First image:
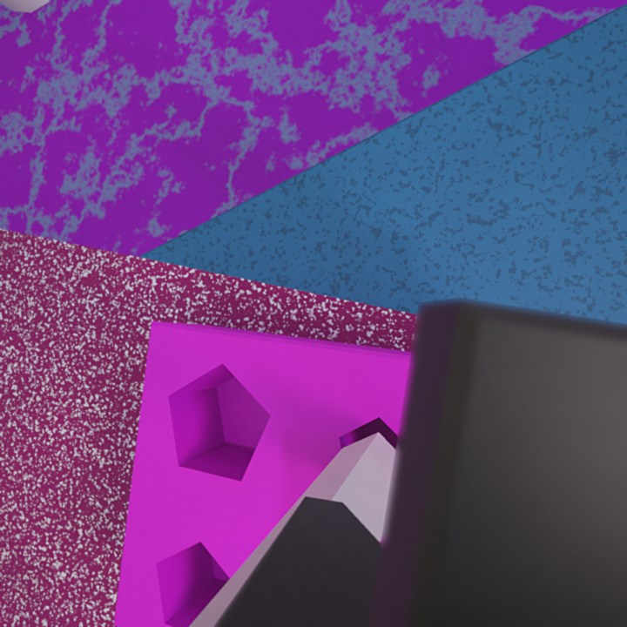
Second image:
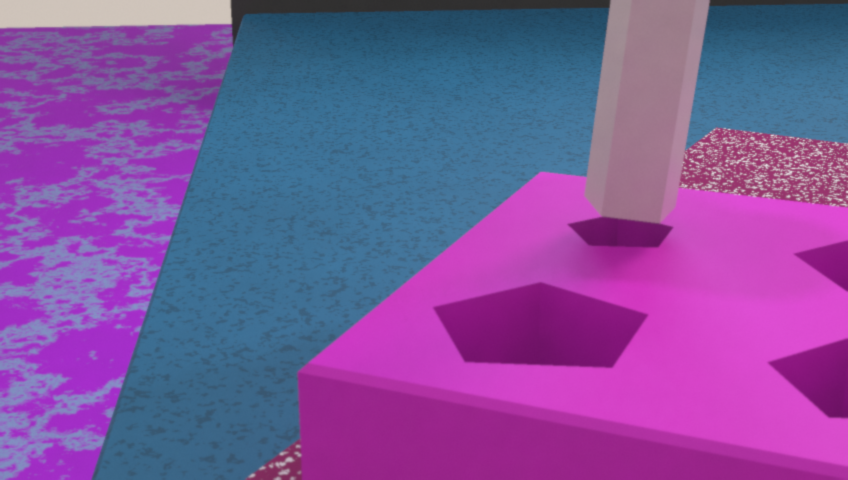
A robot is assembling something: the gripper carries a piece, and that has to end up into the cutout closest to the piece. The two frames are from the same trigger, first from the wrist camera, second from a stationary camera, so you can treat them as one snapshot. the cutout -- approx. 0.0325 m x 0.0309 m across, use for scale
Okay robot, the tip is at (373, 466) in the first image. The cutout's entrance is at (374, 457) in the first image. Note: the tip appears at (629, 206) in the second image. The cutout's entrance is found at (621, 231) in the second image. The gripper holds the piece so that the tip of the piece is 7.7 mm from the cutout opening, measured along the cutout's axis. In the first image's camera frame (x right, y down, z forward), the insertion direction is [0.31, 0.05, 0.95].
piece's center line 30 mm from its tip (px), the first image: (356, 496)
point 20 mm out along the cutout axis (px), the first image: (364, 469)
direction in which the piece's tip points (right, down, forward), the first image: [0.32, -0.04, 0.95]
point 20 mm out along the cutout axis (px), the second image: (624, 167)
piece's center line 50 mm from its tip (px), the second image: (654, 42)
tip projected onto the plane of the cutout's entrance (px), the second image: (628, 230)
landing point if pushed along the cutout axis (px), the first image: (377, 462)

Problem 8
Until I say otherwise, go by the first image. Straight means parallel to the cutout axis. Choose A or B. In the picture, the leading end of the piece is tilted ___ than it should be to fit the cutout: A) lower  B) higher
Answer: B

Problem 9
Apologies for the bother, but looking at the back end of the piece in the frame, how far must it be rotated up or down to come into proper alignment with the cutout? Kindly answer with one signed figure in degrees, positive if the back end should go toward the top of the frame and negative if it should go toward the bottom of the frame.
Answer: +5°

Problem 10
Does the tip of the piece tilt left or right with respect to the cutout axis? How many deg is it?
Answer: right, 1 degree

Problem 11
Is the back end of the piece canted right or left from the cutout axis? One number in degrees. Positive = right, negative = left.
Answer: -1

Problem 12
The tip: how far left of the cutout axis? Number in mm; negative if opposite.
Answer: -1

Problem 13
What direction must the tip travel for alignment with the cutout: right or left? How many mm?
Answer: left, 1 mm

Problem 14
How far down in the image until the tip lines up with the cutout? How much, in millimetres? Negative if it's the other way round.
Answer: -2

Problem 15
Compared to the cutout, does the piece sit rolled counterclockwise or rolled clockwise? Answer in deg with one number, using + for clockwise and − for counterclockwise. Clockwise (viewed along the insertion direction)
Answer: +2

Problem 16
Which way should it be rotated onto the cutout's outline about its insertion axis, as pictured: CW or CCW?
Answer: CCW

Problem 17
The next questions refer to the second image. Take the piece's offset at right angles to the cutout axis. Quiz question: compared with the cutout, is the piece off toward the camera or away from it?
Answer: Away from it
